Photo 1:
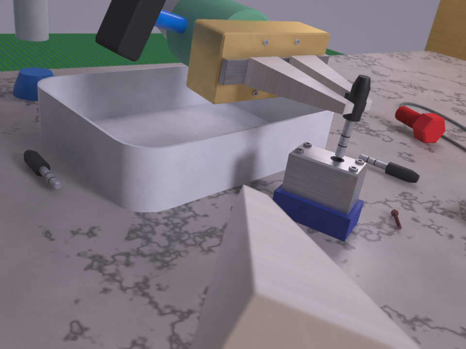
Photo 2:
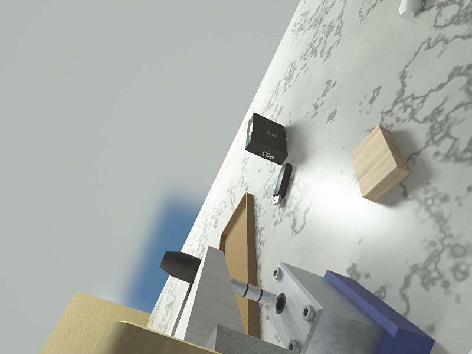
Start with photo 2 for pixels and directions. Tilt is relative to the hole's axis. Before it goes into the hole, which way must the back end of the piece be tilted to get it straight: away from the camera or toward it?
The back end must be tilted 3° toward the camera.
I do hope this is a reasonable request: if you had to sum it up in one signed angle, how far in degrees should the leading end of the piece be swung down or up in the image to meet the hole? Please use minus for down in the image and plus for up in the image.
+2°
